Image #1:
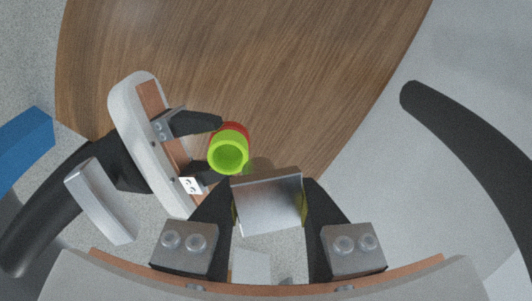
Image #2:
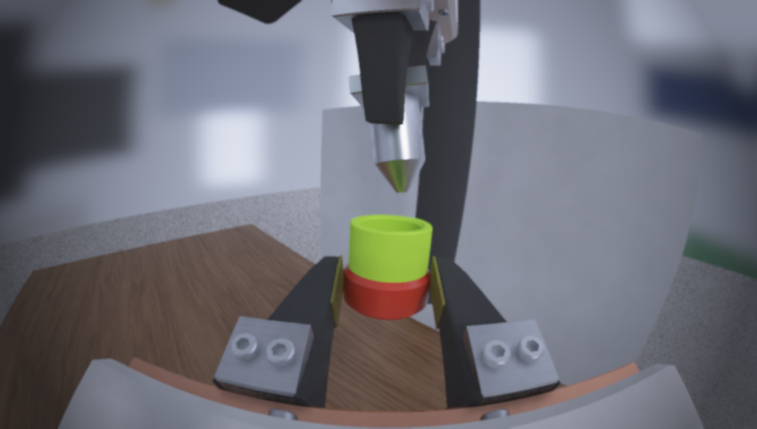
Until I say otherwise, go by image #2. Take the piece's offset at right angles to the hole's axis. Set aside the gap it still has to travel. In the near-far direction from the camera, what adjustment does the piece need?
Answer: Move it nearer the camera.
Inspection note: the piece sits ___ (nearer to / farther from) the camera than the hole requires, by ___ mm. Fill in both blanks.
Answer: Farther from, 17 mm
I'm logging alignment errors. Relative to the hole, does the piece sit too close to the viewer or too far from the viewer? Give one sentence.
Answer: It sits too far from the viewer.
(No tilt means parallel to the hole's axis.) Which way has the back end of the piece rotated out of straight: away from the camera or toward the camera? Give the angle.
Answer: Away from the camera, 6°
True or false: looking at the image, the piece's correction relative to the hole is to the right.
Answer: False
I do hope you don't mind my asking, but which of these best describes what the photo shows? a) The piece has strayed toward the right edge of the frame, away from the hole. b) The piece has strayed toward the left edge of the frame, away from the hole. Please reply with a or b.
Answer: a
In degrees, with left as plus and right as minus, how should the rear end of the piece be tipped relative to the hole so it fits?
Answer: -9°
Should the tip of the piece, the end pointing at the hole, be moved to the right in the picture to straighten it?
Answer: No
